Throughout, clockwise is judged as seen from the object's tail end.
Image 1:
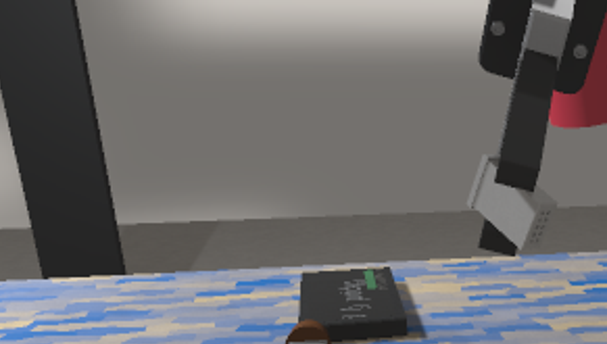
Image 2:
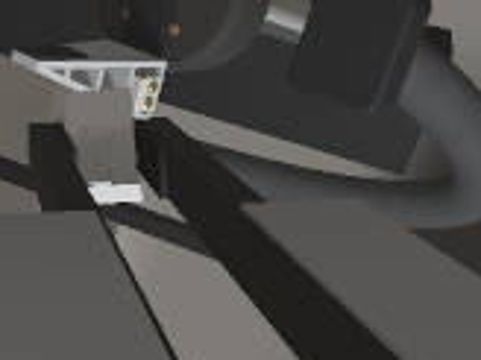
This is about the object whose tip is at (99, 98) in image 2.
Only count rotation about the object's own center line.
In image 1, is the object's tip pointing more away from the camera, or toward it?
Toward

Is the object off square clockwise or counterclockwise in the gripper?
Counterclockwise

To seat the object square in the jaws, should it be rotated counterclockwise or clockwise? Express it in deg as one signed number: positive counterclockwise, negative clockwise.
-13.1
